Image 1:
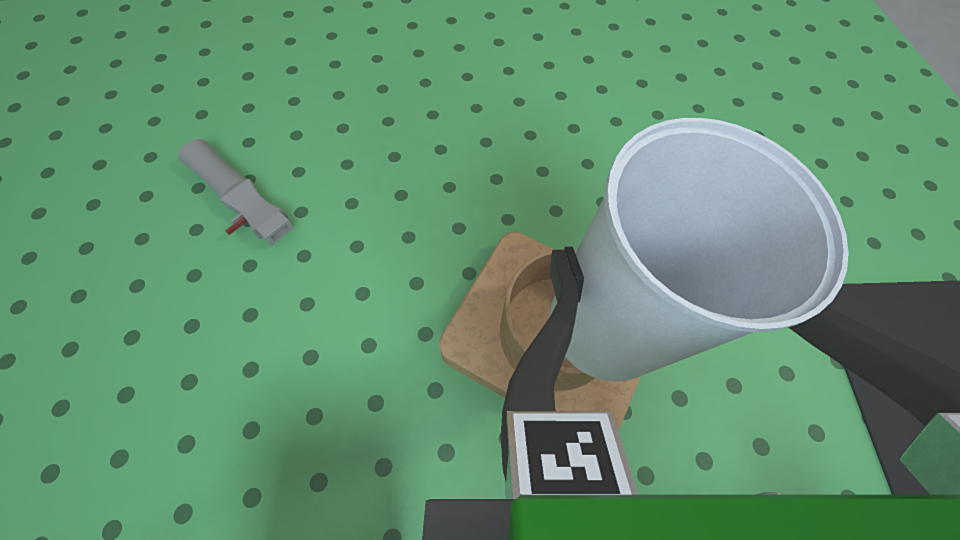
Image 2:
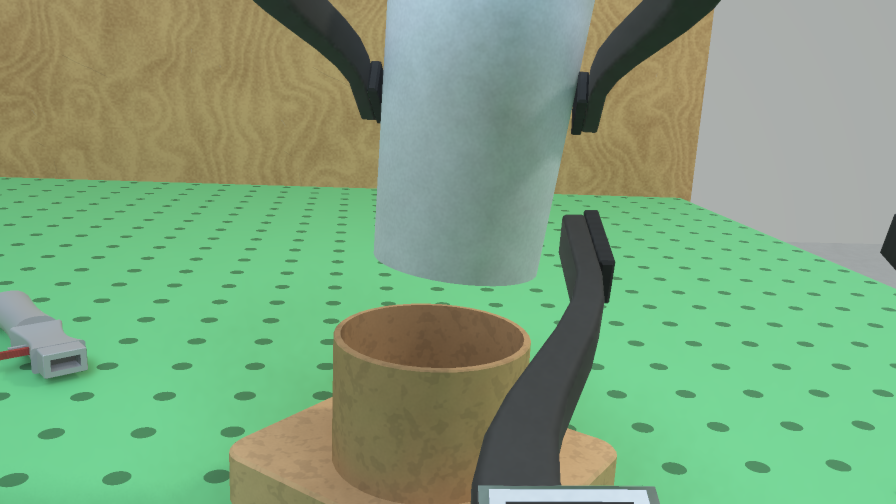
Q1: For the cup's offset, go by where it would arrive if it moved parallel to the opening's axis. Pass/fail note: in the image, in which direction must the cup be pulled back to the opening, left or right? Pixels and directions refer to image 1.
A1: Left
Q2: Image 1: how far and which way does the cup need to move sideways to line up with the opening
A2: 6.4 mm left
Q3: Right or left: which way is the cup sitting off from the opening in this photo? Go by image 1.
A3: right
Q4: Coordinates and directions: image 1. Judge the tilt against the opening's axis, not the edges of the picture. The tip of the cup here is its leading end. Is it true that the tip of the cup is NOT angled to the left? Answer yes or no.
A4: no
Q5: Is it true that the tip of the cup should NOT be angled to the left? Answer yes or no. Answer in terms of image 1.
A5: yes
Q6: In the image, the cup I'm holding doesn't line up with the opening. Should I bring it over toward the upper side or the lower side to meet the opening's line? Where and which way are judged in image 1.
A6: upper
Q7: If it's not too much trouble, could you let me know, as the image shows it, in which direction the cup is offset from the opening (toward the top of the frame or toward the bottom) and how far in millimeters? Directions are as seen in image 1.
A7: Toward the bottom of the frame, 14.6 mm
